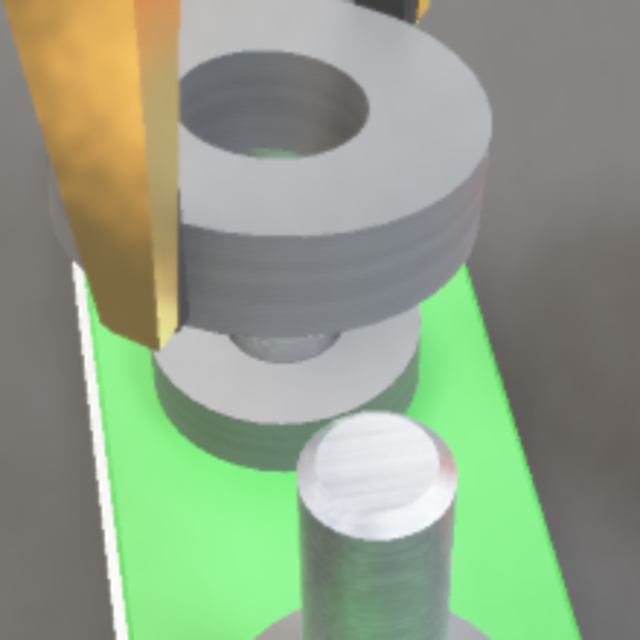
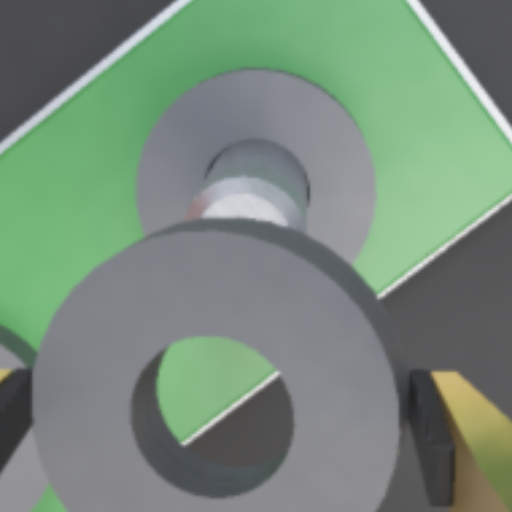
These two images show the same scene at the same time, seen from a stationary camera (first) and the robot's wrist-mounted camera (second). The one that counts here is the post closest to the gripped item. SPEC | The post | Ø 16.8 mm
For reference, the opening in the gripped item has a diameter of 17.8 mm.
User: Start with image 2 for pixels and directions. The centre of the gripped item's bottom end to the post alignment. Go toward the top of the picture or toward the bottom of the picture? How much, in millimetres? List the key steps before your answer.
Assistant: Leading end at x=234, y=391, post at x=242, y=242
Gap along the axis ≈ 32.2 mm
Pushed straight on, it lands at x=245, y=331
Its miss has a component of 88.8 px toward the bottom of the picture
Scale that way ≈ 7.44 px/mm
Offset = 88.8 / 7.44 = 11.9 mm
Answer: 11.9 mm up

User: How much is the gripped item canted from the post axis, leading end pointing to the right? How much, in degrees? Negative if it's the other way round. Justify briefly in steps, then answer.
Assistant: Leading end at x=234, y=391
10 mm back along its center line: x=214, y=415
If it were straight, that would be at x=229, y=415
The difference has a component of 15.6 px to the left
At about 9.41 px/mm, that's 15.6 / 9.41 = 1.7 mm
Its back end leans asin(1.7 / 10) = 10° that way, so its leading end points to the right
Answer: 10

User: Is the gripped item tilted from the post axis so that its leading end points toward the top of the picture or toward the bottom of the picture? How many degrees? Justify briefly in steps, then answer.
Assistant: Leading end at x=234, y=391
10 mm back along its center line: x=214, y=415
If it were straight, that would be at x=229, y=415
The difference has a component of 0.1 px toward the bottom of the picture
At about 9.07 px/mm, that's 0.1 / 9.07 = 0.0 mm
Its back end leans asin(0.0 / 10) = 0° that way
Answer: 0 deg
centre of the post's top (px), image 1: x=377, y=461
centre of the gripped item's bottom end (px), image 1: x=265, y=202
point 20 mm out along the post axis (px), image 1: x=378, y=332
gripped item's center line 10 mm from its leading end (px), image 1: x=270, y=113
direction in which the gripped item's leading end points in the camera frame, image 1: [-0.07, 0.79, 0.60]
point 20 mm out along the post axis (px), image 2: x=235, y=268
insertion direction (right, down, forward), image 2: [-0.01, -0.24, 0.97]
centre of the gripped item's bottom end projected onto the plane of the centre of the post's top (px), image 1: x=274, y=421
